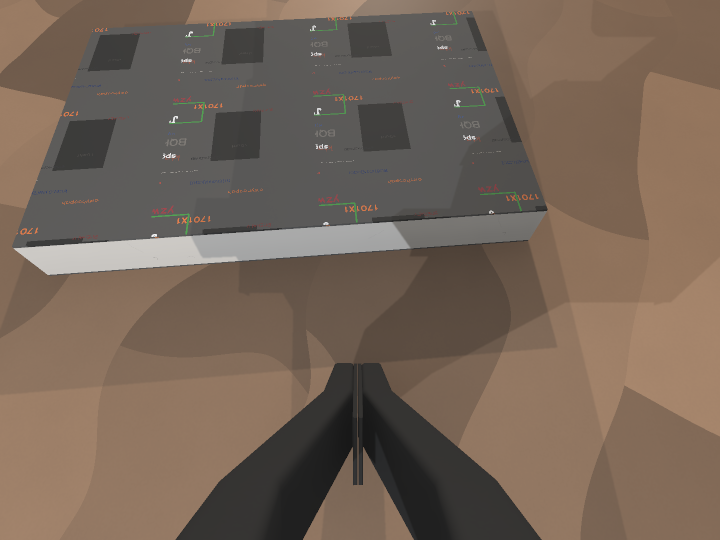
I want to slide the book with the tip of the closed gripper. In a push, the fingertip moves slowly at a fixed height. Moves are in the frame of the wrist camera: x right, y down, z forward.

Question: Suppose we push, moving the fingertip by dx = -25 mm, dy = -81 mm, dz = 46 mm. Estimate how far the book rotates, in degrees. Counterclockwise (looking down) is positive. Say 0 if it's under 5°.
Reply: 0

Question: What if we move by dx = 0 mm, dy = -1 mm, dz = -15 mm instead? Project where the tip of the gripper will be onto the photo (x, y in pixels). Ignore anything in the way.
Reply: (357, 400)

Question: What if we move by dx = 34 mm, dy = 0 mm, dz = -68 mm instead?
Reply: (559, 502)
